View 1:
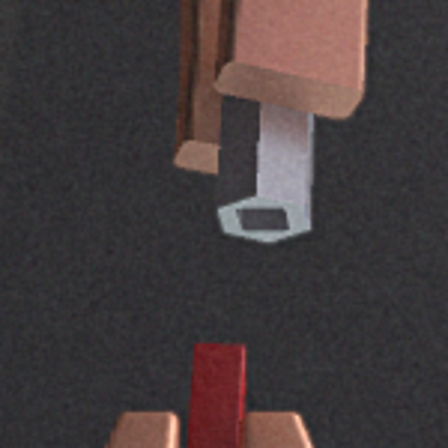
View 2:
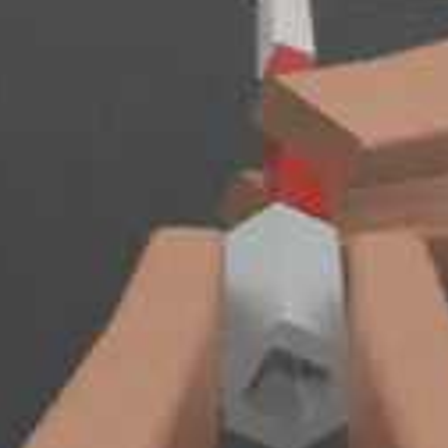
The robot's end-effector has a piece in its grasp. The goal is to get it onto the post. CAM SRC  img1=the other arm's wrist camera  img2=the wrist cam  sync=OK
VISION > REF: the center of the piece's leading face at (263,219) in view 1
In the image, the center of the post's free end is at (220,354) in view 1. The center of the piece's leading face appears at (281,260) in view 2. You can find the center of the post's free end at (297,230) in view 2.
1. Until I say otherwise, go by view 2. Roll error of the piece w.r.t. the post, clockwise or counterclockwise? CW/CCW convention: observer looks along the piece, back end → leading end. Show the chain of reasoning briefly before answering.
Across its leading end, its midline runs from (227,235) to (335,284)
Matched to the post, that would run from (225,240) to (337,279)
So it's rolled about 5° clockwise
Answer: clockwise
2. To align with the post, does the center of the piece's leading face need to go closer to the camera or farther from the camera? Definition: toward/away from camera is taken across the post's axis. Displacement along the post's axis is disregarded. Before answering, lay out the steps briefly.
View 2: leading end at (281,260), post at (297,230)
View 1: leading end at (263,219), post at (220,354)
Let g be the gap along the axis, d the offset away from view 2's camera, and s the offset to the right in view 2
s ≈ -2.0 mm
In view 2 it looks 3.1 mm out along the axis: 0.39 g + 0.92 d + 0.01 s = 3.1
In view 1 it looks 18.8 mm out along the axis: 0.92 g + 0.13 d + 0.37 s = 18.8
Solving: g = 22.1 mm, d = -6.0 mm
Answer: farther
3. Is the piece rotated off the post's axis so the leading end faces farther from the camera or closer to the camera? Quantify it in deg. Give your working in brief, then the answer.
Leading end at (281,260)
20 mm back along its center line: (285,342)
If it were straight, that would be at (285,342)
The difference has a component of 0.0 px farther from the camera
At about 9.16 px/mm, that's 0.0 / 9.16 = 0.0 mm
Its back end leans asin(0.0 / 20) = 0° that way
Answer: 0°
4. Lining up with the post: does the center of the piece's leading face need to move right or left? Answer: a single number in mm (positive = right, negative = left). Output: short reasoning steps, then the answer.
Leading end at (281,260), post at (297,230)
Gap along the axis ≈ 22.0 mm
Pushed straight on, it lands at (278,187)
Its miss has a component of 16.5 px left
Scale that way ≈ 8.08 px/mm
Offset = 16.5 / 8.08 = 2.0 mm
Answer: 2.0
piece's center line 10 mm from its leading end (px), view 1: (265,157)
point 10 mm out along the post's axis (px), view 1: (224,283)
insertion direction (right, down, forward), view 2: [-0.04, -0.25, 0.97]
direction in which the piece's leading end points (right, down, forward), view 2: [-0.04, -0.25, 0.97]
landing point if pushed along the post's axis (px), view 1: (256,368)
